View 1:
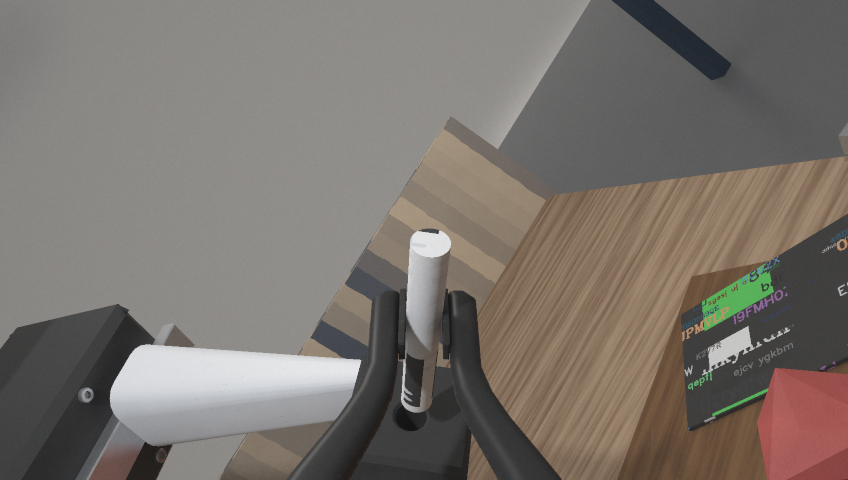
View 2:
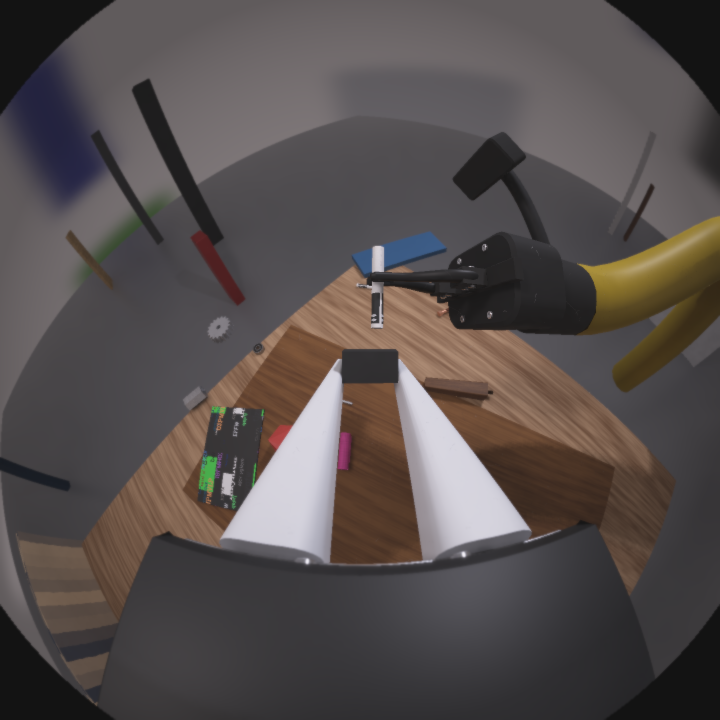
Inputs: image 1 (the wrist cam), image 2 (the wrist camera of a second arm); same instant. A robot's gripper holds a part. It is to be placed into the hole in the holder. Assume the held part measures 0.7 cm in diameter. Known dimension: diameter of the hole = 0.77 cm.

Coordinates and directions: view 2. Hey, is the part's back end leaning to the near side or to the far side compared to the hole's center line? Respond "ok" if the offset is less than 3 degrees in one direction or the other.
ok
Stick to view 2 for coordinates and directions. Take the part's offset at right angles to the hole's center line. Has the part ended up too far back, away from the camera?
Yes
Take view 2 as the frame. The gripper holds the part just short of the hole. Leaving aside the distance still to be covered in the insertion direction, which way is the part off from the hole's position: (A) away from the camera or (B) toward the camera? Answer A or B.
A
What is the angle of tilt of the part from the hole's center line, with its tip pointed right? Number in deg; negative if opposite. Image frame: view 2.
-1
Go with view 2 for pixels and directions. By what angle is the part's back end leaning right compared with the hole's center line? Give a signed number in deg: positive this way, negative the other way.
+1
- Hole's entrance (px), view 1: (411, 415)
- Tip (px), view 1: (416, 398)
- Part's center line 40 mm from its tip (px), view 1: (427, 280)
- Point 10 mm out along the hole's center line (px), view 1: (411, 391)
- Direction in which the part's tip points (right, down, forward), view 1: [-0.06, 0.71, 0.70]
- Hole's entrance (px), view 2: (372, 348)
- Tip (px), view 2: (377, 328)
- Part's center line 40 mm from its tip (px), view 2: (378, 262)
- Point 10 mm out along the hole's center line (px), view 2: (372, 331)
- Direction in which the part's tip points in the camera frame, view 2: [-0.02, 1.00, 0.00]
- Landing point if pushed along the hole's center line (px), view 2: (377, 348)
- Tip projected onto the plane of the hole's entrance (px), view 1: (415, 426)
